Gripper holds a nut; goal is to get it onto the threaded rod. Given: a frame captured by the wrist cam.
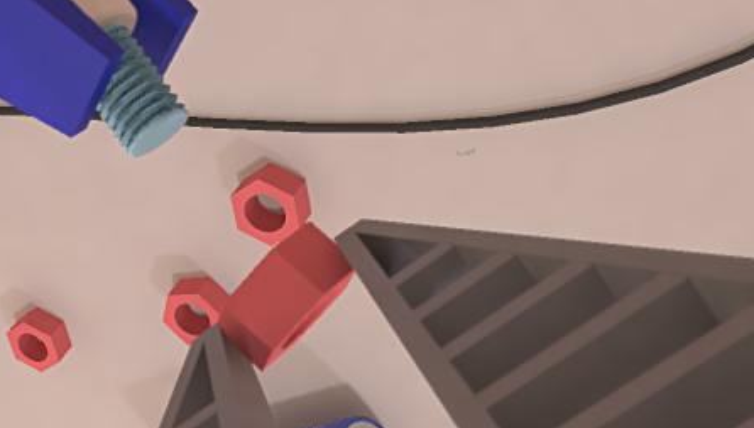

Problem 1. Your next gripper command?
Swing the nut's tail end 12° left, pivoting on its leading end. Then slide it straight on.
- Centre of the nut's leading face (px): (260, 275)
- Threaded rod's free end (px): (159, 135)
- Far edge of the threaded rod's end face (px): (165, 143)
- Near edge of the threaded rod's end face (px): (153, 127)
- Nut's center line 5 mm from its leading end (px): (289, 301)
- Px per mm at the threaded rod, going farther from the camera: 2.1
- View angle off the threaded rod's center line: 74°
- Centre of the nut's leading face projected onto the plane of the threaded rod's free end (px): (159, 135)
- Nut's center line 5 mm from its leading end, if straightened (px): (283, 306)
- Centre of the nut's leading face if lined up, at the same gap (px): (261, 274)
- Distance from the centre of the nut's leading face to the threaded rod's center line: 0.1 mm
